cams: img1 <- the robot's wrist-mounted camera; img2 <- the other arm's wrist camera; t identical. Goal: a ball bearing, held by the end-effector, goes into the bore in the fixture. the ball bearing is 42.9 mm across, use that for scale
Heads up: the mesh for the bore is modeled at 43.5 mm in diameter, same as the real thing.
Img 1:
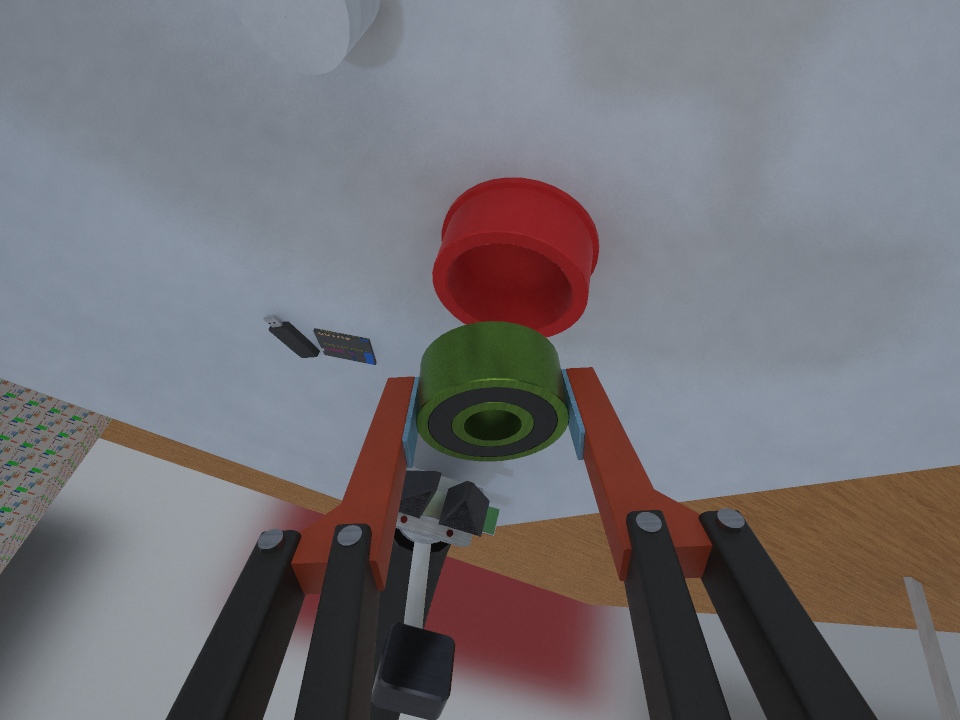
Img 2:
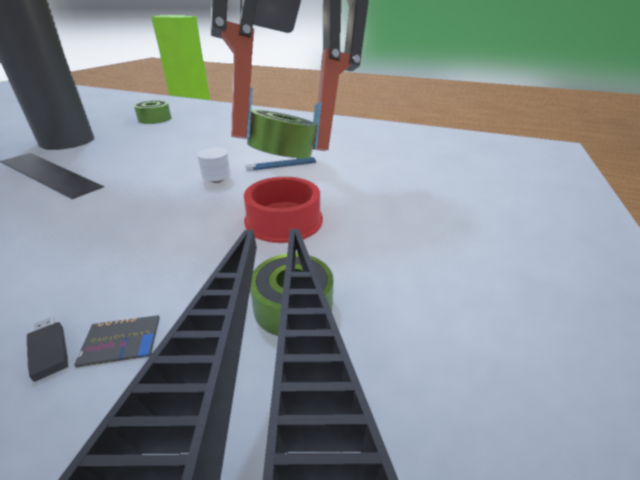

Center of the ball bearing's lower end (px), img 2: [279, 148]
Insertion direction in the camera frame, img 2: [-0.01, 0.81, 0.58]
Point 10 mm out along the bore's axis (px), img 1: [502, 315]
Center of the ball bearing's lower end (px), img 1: [489, 370]
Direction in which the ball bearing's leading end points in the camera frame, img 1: [-0.03, -0.76, 0.65]
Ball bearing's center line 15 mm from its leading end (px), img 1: [492, 411]
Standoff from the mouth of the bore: 32.1 mm
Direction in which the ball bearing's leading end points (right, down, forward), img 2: [-0.21, 0.88, 0.42]
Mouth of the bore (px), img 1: [507, 293]

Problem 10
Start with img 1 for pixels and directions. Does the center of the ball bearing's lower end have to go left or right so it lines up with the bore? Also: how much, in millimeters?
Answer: 0.0 mm
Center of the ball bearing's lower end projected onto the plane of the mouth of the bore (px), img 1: [507, 293]

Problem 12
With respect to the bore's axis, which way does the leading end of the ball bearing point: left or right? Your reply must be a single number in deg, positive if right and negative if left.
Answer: -13

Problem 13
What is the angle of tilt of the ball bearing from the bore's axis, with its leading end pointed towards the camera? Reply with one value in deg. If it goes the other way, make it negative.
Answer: -9
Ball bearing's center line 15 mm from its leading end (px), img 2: [283, 125]
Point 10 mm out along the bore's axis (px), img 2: [281, 179]
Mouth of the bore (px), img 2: [282, 192]
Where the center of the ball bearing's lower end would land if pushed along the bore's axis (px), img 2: [282, 192]
